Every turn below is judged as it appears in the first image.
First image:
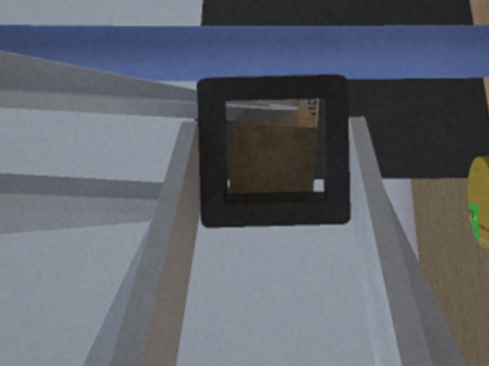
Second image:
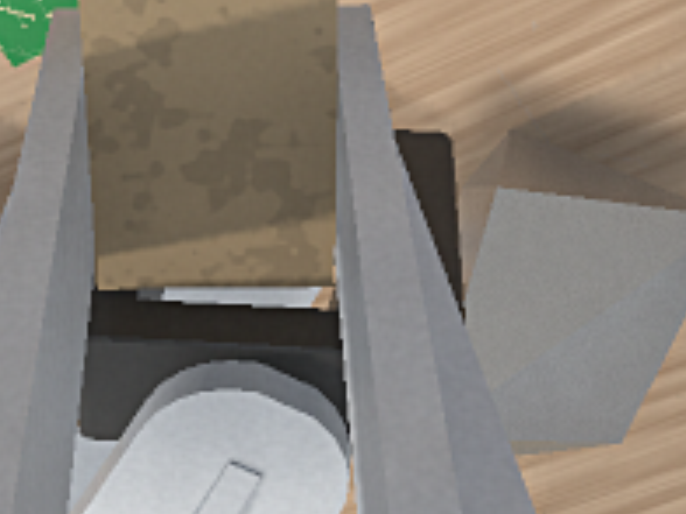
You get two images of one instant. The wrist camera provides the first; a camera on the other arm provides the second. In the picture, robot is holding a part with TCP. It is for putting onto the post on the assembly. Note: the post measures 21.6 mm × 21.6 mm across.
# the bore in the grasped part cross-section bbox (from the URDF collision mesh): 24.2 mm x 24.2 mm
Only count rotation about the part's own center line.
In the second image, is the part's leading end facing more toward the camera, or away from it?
Toward
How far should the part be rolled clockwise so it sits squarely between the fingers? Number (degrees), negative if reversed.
0
